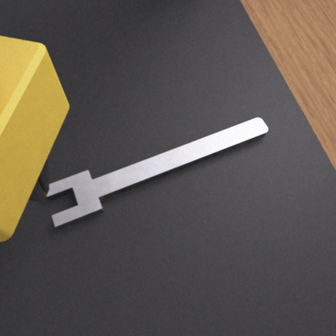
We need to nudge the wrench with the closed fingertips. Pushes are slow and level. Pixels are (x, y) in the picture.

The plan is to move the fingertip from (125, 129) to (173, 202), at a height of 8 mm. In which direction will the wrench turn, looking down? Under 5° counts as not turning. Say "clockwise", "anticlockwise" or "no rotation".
anticlockwise
